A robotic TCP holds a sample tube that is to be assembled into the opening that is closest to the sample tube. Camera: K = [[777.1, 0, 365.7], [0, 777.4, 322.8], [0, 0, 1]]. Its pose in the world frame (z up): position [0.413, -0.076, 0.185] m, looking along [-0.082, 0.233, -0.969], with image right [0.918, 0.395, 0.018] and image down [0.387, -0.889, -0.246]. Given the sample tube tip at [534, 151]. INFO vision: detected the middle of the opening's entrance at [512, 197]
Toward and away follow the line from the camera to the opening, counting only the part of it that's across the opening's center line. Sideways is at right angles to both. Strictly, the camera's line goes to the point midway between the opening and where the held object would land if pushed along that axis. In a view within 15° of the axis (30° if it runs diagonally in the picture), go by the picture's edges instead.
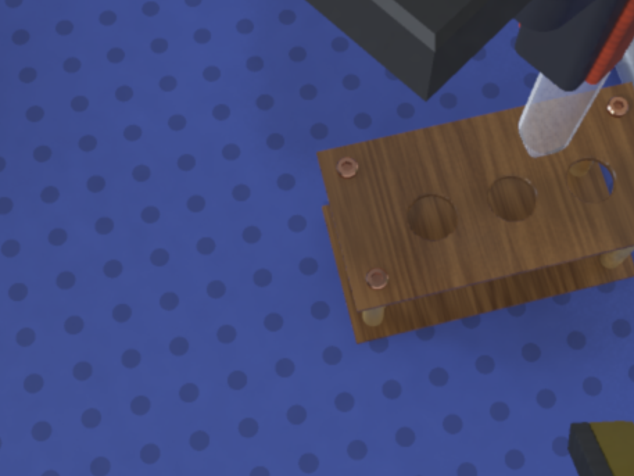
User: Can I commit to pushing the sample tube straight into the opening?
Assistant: Yes. It's lined up and straight, so slide it straight in.

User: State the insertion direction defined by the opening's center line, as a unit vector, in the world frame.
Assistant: [0.00, 0.00, -1.00]

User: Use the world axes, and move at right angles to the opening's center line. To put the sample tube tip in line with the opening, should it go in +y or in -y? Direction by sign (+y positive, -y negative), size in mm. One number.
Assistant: -0.2

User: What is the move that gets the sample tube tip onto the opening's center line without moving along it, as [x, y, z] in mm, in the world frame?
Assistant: [0.2, -0.2, 0.0]

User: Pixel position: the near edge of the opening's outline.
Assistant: [502, 218]

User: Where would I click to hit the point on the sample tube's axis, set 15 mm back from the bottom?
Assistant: [554, 110]

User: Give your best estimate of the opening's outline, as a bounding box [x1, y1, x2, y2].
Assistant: [488, 175, 536, 220]

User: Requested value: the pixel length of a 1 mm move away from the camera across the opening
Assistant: 4.3

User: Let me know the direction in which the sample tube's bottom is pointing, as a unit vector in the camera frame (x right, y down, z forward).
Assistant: [-0.02, 0.24, 0.97]

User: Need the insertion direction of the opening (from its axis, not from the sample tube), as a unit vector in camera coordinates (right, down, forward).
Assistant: [-0.02, 0.25, 0.97]

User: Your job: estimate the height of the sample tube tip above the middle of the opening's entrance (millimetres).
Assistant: 21.0 mm

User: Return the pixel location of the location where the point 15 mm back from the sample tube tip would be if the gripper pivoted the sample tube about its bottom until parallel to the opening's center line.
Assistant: [554, 110]

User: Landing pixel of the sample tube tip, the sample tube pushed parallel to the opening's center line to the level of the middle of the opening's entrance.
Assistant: [512, 196]

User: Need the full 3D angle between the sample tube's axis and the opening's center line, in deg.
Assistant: 0°
